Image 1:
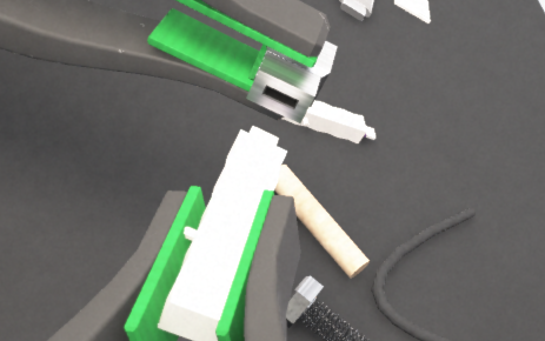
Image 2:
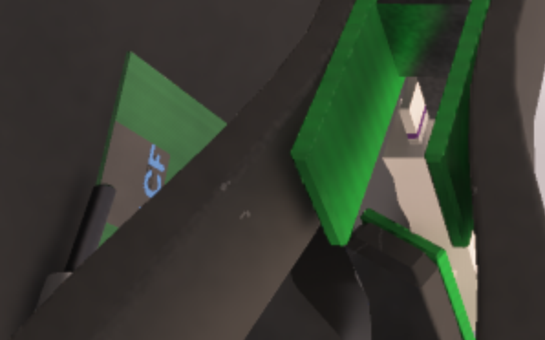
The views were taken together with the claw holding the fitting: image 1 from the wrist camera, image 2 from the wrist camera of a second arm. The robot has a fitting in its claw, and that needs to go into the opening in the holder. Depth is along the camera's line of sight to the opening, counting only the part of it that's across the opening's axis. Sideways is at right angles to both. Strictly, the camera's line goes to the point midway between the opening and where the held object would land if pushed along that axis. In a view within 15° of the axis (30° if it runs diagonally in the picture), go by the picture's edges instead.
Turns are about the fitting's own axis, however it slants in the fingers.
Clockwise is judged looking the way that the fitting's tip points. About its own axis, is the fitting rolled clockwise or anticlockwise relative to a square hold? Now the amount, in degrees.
Clockwise, 29.1 degrees
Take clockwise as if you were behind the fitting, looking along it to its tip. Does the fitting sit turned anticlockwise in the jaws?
No
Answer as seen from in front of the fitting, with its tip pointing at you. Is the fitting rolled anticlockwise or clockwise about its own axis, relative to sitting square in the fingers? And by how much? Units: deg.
Anticlockwise, 29.1 degrees
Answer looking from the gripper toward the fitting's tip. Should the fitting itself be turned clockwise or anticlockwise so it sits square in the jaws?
Anticlockwise
